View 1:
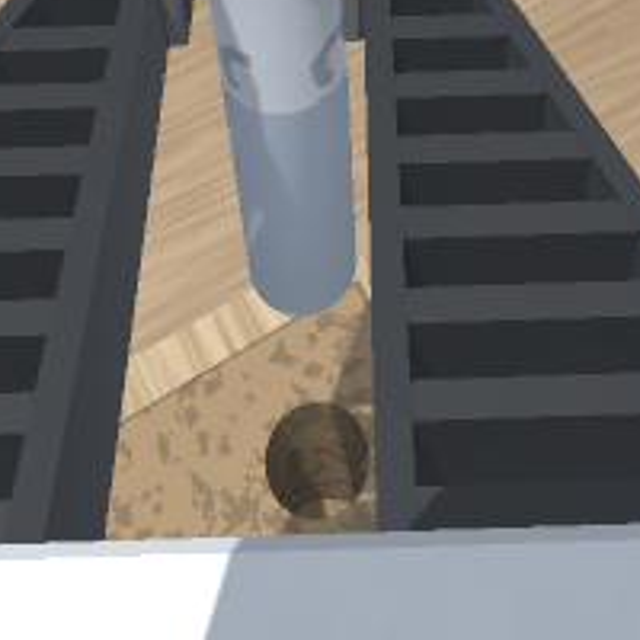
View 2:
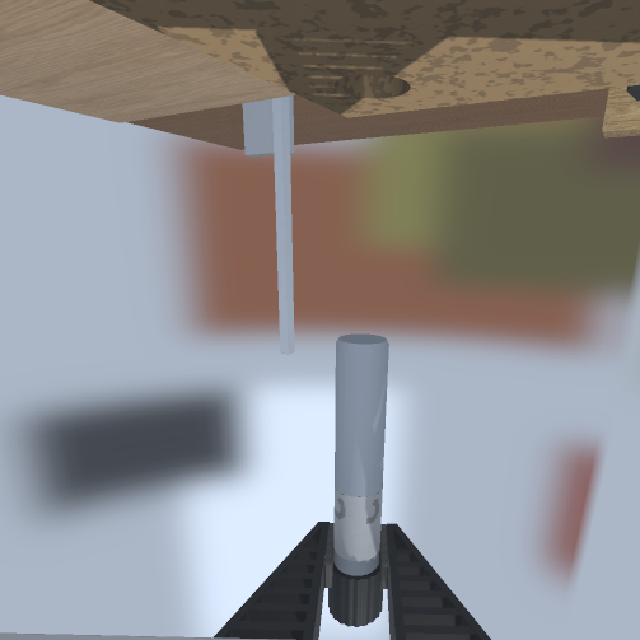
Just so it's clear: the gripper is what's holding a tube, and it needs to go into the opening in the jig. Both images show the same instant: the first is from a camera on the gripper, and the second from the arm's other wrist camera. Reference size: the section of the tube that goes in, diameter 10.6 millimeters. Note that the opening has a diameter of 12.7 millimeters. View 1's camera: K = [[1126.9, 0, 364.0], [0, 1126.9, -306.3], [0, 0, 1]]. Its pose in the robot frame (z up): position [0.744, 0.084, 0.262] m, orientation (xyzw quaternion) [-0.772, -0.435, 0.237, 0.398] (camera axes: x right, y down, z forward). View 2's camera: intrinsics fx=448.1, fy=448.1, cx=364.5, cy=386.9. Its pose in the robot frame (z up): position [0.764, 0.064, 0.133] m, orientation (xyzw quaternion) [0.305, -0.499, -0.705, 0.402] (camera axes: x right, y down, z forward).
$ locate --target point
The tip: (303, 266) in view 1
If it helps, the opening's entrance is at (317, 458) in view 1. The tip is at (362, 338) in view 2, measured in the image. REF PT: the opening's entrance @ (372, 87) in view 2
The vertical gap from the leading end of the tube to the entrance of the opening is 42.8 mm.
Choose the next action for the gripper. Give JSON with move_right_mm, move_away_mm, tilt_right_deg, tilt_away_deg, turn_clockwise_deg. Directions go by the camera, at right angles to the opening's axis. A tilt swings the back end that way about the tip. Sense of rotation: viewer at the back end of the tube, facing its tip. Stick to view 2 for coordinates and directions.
{"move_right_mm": 0.5, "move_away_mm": -0.4, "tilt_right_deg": 0, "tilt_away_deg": 0, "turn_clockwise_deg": 0}
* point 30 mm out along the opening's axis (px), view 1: (304, 335)
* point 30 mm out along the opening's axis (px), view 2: (367, 272)
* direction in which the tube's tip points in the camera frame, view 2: [0.03, -0.95, -0.32]
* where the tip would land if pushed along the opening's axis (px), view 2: (369, 87)
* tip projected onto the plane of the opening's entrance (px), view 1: (321, 454)
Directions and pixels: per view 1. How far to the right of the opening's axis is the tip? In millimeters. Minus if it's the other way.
0.6
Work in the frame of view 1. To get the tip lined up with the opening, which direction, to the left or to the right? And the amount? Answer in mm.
0.6 mm left
